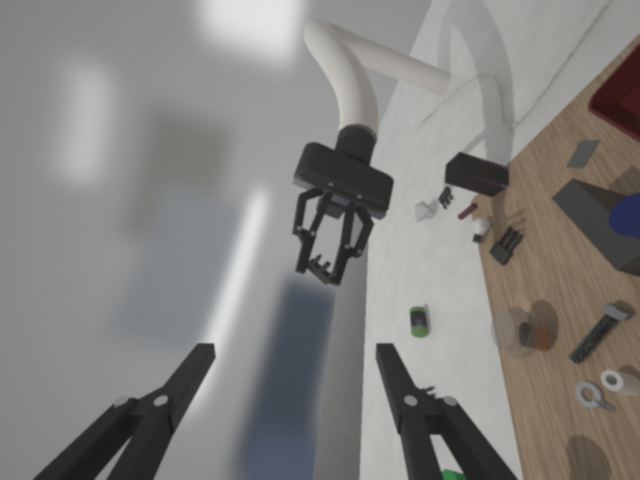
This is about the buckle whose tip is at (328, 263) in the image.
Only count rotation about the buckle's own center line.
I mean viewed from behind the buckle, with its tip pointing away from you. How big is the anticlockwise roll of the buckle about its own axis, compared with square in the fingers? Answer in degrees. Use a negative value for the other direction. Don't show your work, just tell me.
23.4
